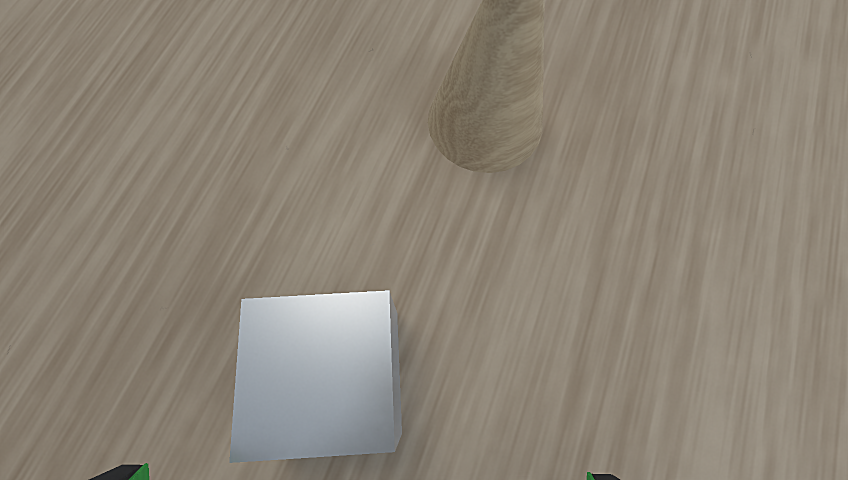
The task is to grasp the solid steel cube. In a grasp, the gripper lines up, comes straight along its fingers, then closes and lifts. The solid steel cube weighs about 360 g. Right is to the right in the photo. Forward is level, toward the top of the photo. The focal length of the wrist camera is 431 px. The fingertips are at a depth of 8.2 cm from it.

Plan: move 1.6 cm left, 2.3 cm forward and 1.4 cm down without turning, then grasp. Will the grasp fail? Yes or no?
No

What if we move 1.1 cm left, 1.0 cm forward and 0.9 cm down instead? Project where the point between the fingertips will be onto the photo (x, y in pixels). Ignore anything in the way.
[323, 417]

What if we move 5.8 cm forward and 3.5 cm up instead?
[356, 108]

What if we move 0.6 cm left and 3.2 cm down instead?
[359, 451]

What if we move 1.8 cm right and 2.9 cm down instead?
[451, 453]

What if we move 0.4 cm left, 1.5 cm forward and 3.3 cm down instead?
[371, 390]

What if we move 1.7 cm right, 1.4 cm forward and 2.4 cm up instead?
[466, 403]
